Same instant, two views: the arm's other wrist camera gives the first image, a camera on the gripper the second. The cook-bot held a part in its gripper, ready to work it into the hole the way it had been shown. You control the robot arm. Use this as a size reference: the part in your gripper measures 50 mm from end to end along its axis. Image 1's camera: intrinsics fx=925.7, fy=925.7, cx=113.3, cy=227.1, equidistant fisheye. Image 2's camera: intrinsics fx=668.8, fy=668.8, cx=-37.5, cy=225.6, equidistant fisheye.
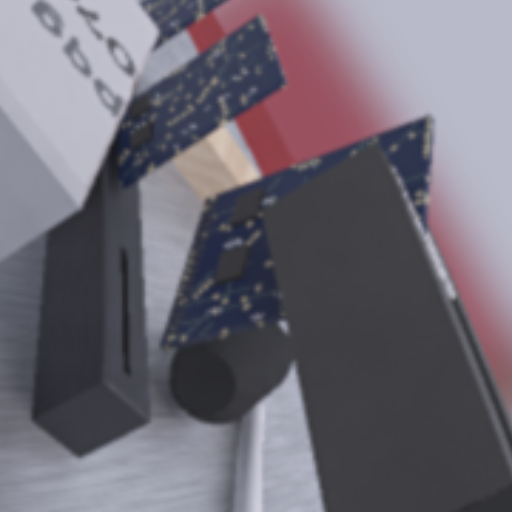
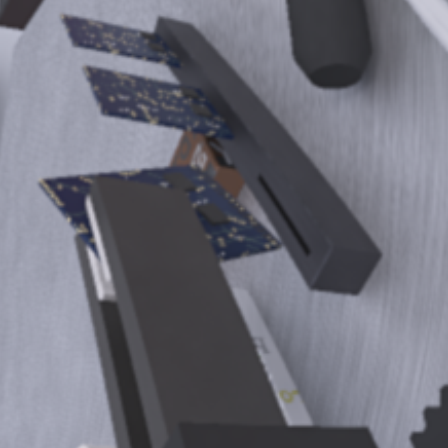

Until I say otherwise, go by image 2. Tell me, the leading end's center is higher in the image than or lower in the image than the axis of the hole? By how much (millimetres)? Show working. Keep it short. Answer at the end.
Leading end at [237, 204], hole at [282, 212]
Gap along the axis ≈ 14.2 mm
Pushed straight in, it lands at [282, 211]
Its miss has a component of 0.1 px up in the image
Scale that way ≈ 3.78 px/mm
Offset = 0.1 / 3.78 = 0.0 mm
Final answer: 0.0 mm
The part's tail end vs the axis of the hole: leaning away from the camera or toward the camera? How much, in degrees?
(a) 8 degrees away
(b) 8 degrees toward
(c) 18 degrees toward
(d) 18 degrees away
c
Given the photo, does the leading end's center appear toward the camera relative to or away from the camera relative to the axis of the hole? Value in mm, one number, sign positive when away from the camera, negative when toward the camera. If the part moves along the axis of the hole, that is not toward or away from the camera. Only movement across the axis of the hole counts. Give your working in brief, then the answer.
Image 2: leading end at [237, 204], hole at [282, 212]
Image 1: leading end at [185, 270], hole at [125, 306]
Let g be the gap along the axis, d the offset away from image 2's camera, and s the offset downward in image 2
s ≈ 0.0 mm
In image 2 it looks 12.0 mm out along the axis: 0.84 g + 0.54 d = 12.0
In image 1 it looks 0.0 mm across the axis (down is positive): -0.9 d - 0.43 s = 0.0
Solving: g = 14.3 mm, d = 0.0 mm
Final answer: 0.0
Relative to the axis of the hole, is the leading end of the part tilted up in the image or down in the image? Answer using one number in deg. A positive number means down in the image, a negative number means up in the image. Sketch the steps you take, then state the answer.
Leading end at [237, 204]
50 mm back along its center line: [75, 227]
If it were straight, that would be at [52, 173]
The difference has a component of 47.0 px down in the image
At about 4.41 px/mm, that's 47.0 / 4.41 = 10.7 mm
Its tail end leans asin(10.7 / 50) = 12° that way, so its leading end points up in the image
Final answer: -12
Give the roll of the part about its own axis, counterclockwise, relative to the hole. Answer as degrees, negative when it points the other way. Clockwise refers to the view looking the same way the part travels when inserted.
0
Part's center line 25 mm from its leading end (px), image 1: [297, 234]
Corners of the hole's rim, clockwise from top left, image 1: [121, 244], [127, 251], [130, 377], [123, 370]
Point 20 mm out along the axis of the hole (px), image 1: [211, 255]
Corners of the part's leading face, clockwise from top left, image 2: [197, 163], [283, 244], [281, 249], [196, 168]
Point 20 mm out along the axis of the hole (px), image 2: [218, 200]
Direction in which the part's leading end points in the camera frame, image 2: [0.92, -0.12, 0.37]
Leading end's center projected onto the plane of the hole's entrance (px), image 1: [125, 305]
